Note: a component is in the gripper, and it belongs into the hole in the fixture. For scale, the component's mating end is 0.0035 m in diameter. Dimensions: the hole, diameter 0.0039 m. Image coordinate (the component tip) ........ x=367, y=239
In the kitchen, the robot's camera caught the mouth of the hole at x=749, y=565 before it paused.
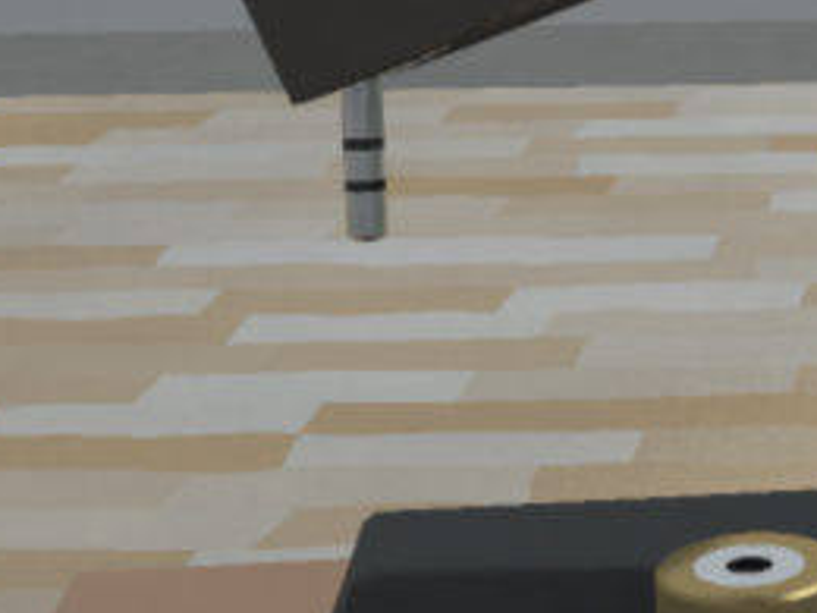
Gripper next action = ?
Swing the component's top 8.8 deg towards the camera, pivoting on its leading end. Shift the component 29.3 mm right and 22.8 mm towards the camera. Then push it straight in.
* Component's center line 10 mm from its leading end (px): x=362, y=121
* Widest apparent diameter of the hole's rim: 49 px
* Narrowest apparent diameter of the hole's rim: 18 px
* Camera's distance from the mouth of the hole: 25.6 cm
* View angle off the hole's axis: 68.5 deg
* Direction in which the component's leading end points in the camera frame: [0.03, 1.00, 0.07]
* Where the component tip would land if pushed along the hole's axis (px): x=386, y=496
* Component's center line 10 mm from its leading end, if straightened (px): x=359, y=124
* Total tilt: 8.9 deg
